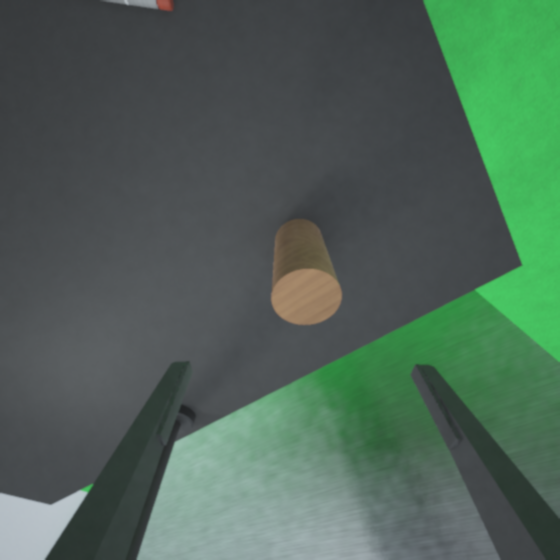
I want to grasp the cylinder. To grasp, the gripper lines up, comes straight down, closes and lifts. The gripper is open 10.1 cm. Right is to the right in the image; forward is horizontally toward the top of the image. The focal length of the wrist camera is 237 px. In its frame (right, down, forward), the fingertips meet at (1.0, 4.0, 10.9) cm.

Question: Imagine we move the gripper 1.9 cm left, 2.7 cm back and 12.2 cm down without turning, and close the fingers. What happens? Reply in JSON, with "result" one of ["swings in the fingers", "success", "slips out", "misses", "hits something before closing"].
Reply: {"result": "hits something before closing"}

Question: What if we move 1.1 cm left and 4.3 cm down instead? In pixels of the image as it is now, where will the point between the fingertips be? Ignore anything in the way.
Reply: (279, 306)

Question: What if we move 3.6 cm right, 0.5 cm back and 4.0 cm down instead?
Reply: (355, 316)

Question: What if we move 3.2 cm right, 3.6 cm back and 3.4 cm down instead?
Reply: (344, 359)

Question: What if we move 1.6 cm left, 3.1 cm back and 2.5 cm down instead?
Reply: (270, 364)

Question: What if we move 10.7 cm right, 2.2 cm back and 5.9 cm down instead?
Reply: (444, 318)

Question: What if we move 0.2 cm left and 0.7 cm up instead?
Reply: (298, 381)

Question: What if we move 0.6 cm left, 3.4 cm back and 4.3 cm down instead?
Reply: (286, 345)

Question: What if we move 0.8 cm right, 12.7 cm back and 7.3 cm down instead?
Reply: (298, 386)
